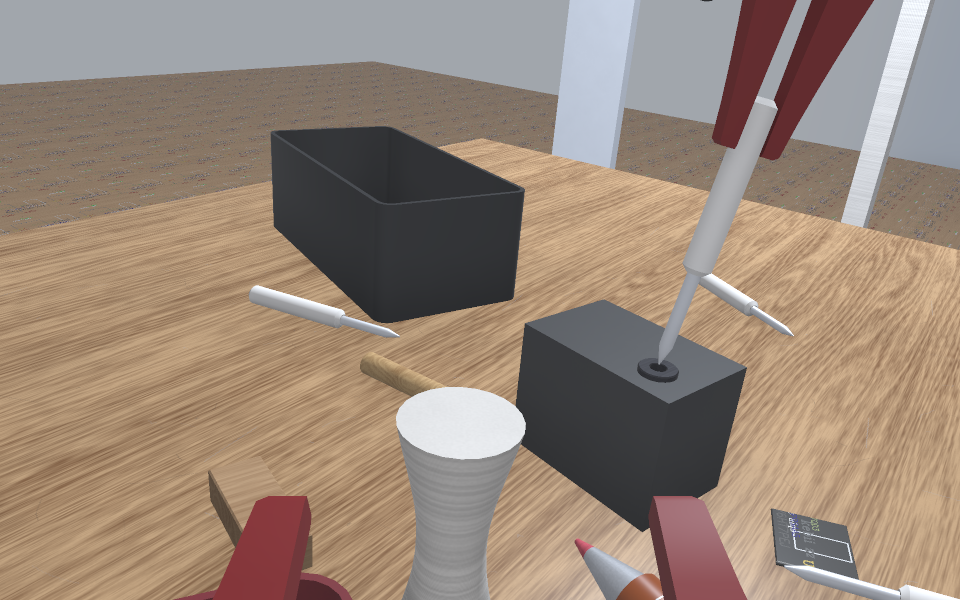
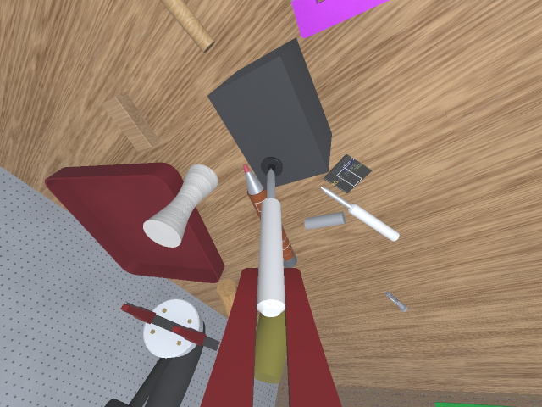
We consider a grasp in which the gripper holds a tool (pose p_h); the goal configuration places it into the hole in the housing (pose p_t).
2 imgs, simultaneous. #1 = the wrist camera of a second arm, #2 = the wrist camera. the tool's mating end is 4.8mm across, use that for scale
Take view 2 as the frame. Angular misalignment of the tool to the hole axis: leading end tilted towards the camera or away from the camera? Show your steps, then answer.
Leading end at (271, 168)
50 mm back along its center line: (271, 223)
If it were straight, that would be at (248, 225)
The difference has a component of 7.5 px towards the camera
At about 1.37 px/mm, that's 7.5 / 1.37 = 5.5 mm
Its tail end leans asin(5.5 / 50) = 6° that way, so its leading end points away from the camera
Answer: away
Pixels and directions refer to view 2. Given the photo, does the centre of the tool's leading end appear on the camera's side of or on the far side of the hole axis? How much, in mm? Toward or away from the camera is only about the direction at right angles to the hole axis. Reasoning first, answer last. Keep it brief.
View 2: leading end at (271, 168), hole at (271, 168)
View 1: leading end at (658, 363), hole at (658, 367)
Let g be the gap along the axis, d the offset away from view 2's camera, and s the offset to the right in view 2
s ≈ -0.1 mm
In view 2 it looks 0.5 mm out along the axis: 0.58 g + 0.81 d = 0.5
In view 1 it looks 1.2 mm out along the axis: 0.89 g - 0.44 d + 0.09 s = 1.2
Solving: g = 1.2 mm, d = -0.3 mm
Answer: 0.3 mm to the camera's side
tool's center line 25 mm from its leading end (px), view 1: (684, 299)
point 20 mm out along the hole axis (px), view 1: (668, 315)
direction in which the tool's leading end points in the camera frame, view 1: [-0.28, 0.91, 0.31]
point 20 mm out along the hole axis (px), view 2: (263, 187)
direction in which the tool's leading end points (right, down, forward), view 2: [0.00, -0.63, 0.77]
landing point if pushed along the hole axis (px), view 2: (271, 167)
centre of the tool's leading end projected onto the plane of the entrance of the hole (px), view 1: (658, 366)
